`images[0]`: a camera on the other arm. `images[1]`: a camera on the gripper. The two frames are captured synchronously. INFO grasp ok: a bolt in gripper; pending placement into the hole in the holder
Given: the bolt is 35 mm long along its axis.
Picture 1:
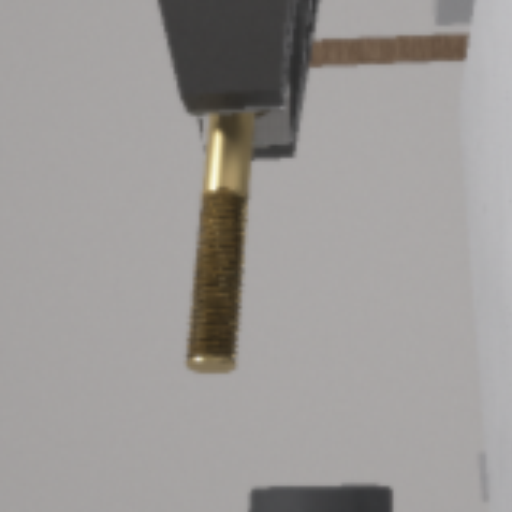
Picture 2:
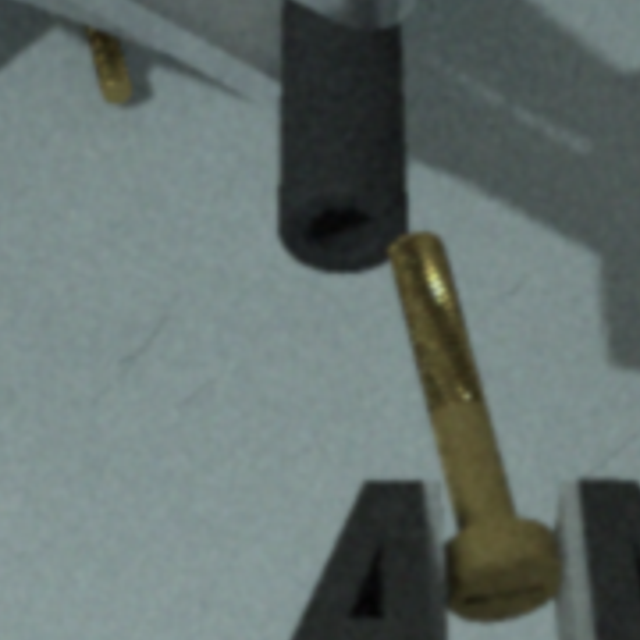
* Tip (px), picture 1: (210, 367)
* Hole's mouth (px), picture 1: (321, 487)
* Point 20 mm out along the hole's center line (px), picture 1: (324, 264)
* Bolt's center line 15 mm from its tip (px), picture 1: (222, 226)
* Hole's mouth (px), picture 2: (343, 234)
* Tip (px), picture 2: (415, 248)
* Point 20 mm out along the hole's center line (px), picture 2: (344, 405)
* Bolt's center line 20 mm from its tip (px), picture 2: (465, 438)
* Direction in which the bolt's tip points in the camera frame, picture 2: [-0.19, -0.81, 0.55]
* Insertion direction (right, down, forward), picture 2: [-0.02, -0.82, 0.58]
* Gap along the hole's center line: 11.4 mm
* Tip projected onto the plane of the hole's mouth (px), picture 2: (412, 152)
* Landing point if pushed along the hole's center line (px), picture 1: (205, 490)
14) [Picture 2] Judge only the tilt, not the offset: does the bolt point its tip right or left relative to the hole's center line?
Left
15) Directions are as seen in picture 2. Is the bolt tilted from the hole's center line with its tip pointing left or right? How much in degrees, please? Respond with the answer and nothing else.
10° left
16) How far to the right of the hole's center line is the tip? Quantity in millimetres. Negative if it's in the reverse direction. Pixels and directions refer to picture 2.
6.5
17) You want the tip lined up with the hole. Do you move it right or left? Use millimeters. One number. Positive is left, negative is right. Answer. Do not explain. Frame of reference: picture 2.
6.5
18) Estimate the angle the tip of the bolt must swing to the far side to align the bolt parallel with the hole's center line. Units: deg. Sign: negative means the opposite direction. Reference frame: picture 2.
1
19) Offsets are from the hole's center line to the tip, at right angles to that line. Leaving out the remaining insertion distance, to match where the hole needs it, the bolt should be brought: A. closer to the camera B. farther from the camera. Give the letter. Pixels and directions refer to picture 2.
B
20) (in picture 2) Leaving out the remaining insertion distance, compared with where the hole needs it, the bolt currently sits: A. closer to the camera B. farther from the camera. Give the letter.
A
